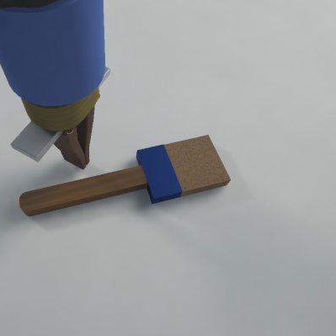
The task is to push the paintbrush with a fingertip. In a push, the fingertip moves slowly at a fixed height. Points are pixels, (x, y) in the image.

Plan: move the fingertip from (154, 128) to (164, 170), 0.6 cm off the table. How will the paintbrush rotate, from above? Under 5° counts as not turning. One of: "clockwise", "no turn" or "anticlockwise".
clockwise

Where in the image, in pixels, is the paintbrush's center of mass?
(144, 176)
